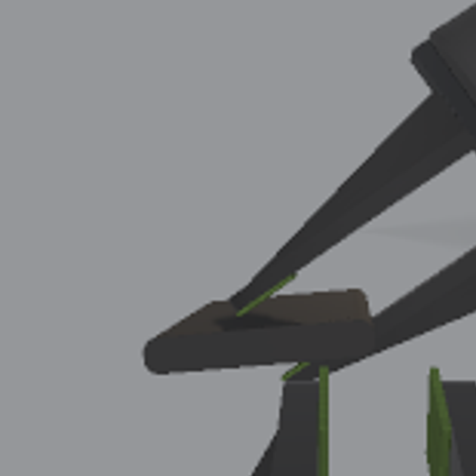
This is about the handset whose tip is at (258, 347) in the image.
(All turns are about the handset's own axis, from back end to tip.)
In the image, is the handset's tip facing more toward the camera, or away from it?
toward
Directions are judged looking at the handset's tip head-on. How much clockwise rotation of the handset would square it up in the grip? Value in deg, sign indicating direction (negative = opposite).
-30
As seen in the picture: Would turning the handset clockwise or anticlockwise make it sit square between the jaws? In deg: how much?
30° anticlockwise
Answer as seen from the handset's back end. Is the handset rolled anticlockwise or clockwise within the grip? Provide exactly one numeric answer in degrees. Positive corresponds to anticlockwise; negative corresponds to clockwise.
30
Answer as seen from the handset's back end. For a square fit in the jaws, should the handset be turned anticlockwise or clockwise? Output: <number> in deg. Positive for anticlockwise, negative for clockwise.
-30
